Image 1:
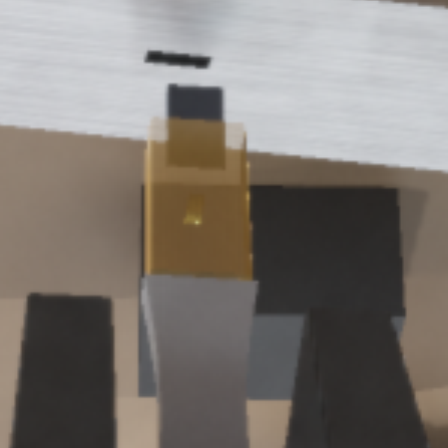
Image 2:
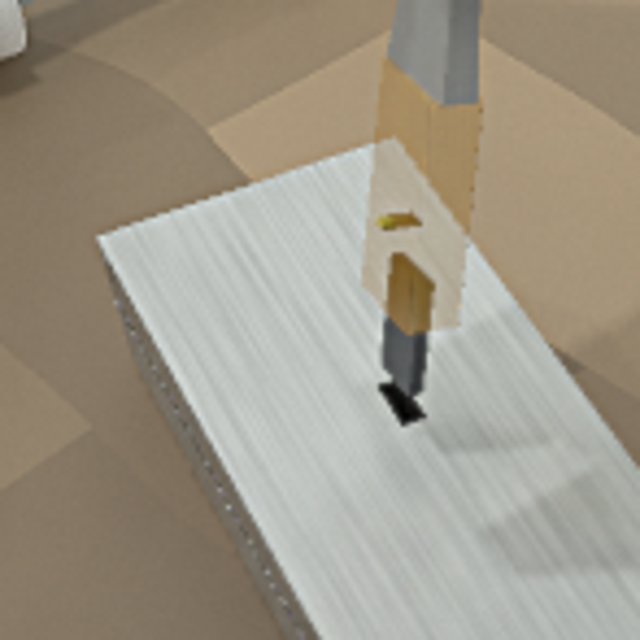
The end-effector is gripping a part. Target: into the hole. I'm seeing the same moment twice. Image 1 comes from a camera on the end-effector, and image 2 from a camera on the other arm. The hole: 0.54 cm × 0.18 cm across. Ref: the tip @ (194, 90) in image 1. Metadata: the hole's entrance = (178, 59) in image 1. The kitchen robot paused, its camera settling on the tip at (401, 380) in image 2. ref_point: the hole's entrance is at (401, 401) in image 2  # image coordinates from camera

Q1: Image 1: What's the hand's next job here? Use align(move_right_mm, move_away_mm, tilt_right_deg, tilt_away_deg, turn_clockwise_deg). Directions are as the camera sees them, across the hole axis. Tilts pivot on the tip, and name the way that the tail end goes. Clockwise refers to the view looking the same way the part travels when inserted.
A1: align(-1.4, -0.3, -1, 17, 6)
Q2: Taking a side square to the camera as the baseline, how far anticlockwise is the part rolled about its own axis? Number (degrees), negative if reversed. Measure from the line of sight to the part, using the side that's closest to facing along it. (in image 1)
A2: -7.0
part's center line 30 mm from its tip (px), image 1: (200, 350)
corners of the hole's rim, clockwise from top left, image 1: (148, 50), (211, 57), (207, 68), (144, 61)
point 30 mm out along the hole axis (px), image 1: (178, 381)
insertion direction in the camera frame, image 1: [0.03, -0.86, 0.51]
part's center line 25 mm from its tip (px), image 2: (434, 61)
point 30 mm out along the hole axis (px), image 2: (321, 54)
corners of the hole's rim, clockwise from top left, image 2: (376, 385), (399, 377), (426, 417), (402, 426)
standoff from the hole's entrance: 3 mm
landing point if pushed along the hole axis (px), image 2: (408, 411)
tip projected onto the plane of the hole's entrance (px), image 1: (194, 61)
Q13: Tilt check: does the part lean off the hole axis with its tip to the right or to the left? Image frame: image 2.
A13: left
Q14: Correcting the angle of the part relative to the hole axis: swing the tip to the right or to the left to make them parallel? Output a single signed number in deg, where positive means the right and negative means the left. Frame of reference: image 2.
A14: 15.9
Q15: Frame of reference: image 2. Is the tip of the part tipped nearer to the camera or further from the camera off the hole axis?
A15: nearer
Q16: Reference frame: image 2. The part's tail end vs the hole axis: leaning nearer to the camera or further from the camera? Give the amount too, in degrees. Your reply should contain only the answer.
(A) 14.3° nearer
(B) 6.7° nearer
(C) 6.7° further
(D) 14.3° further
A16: C
